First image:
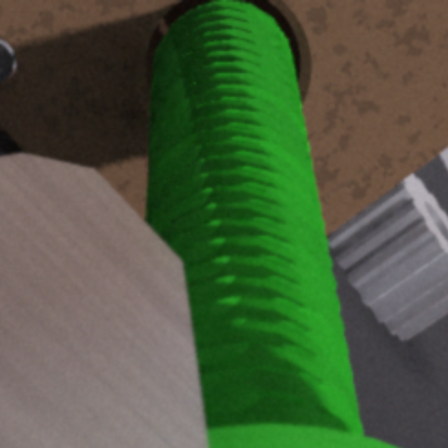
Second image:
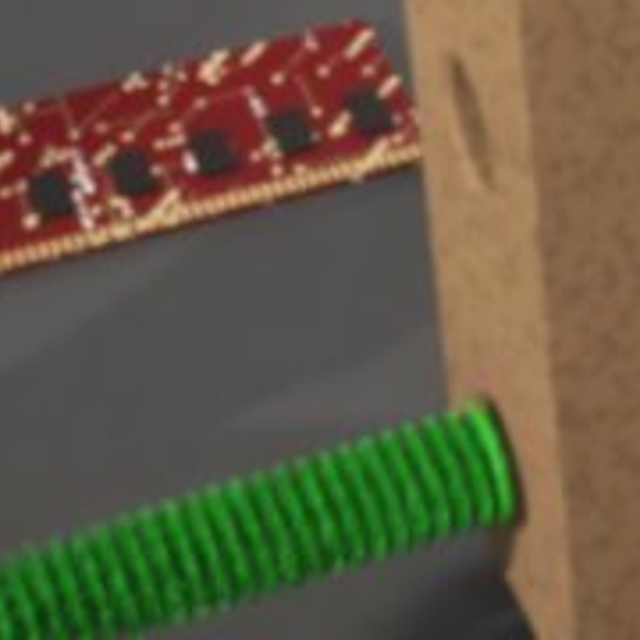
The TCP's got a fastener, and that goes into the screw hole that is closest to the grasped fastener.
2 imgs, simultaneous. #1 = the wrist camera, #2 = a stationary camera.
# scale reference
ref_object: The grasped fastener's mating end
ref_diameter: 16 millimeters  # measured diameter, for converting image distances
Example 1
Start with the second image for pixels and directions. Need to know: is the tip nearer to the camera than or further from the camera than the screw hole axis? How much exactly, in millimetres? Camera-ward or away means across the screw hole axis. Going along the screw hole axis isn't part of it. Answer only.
0.1 mm further

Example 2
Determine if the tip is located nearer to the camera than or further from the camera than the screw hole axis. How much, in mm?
0.1 mm further

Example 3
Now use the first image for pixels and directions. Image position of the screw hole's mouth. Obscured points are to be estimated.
(223, 72)

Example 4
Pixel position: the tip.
(223, 71)

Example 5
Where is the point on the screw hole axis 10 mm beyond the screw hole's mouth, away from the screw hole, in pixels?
(225, 107)

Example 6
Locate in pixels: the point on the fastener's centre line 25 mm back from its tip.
(229, 168)

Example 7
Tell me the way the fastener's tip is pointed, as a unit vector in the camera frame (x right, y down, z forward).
[0.01, -0.65, 0.76]

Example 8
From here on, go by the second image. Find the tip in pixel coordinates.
(493, 461)

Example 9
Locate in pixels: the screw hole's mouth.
(502, 462)

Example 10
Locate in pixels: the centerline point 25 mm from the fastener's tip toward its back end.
(310, 519)

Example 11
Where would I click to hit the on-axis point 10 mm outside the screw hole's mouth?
(430, 485)

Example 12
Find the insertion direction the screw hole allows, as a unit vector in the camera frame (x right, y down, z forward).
[0.92, -0.23, 0.32]

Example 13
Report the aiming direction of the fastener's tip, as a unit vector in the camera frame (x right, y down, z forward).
[0.92, -0.23, 0.32]

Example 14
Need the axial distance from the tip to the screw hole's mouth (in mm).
1.1

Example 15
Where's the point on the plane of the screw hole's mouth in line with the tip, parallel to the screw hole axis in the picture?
(500, 458)

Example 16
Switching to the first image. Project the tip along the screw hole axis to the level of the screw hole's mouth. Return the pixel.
(223, 68)
